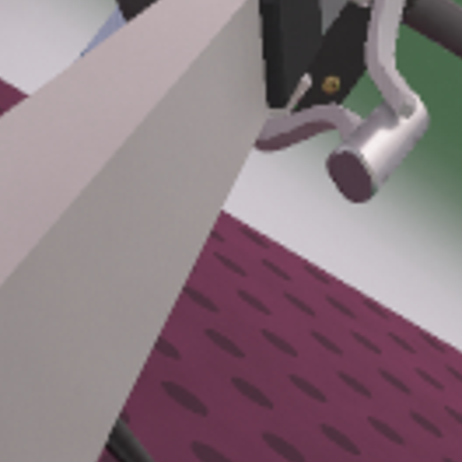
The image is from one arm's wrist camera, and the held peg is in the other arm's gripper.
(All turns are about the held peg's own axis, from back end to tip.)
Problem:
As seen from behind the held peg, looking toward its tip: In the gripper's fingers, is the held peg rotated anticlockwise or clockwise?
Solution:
Anticlockwise

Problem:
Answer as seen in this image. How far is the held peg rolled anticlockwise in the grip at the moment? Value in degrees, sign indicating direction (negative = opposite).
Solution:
-21
